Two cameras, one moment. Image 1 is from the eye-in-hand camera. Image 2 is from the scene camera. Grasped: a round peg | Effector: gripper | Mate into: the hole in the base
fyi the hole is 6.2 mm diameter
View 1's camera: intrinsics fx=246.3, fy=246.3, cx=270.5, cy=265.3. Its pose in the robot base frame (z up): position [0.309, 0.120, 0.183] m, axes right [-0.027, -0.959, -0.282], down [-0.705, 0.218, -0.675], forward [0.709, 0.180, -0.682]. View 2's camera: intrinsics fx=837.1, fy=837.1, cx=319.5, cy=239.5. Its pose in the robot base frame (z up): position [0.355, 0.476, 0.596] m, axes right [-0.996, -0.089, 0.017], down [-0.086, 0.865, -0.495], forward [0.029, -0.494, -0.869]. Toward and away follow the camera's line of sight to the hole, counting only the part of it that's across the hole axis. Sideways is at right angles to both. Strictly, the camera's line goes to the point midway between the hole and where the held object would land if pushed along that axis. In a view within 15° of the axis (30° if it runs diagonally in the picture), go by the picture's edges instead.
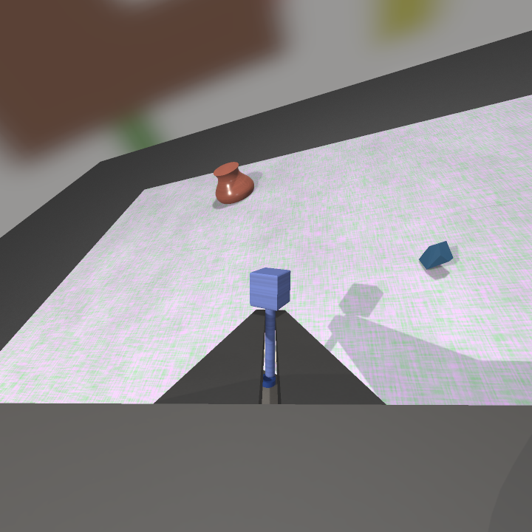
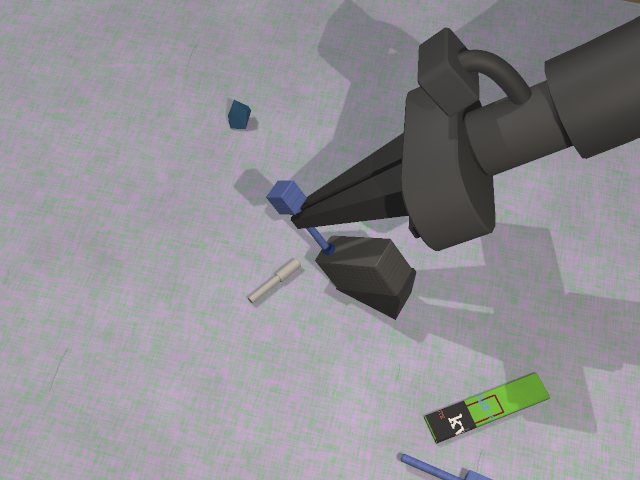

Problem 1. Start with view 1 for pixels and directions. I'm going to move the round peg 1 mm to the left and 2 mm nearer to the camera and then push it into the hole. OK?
Yes. It's already straight, so go ahead.
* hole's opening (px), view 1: (267, 378)
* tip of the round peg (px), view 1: (270, 375)
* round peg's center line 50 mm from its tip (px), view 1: (270, 297)
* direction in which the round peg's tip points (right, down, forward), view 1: [-0.01, 0.98, 0.19]
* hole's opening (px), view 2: (328, 247)
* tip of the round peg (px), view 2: (325, 247)
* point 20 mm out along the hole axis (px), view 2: (314, 230)
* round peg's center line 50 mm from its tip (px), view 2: (290, 203)
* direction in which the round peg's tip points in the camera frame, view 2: [0.52, 0.66, 0.55]
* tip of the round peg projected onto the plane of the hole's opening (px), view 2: (326, 247)
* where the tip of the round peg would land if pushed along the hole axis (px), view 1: (270, 375)
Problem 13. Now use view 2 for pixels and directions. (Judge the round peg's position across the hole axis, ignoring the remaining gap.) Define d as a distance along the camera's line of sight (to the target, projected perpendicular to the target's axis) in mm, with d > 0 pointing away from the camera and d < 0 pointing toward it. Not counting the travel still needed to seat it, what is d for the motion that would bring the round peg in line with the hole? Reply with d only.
-2
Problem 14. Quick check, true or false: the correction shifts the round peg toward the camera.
True
